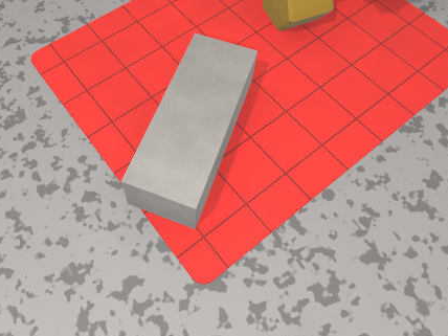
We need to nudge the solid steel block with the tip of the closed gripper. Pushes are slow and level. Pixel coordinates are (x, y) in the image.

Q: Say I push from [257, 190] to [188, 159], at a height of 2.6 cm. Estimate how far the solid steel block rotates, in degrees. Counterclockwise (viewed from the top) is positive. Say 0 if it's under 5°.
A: -34
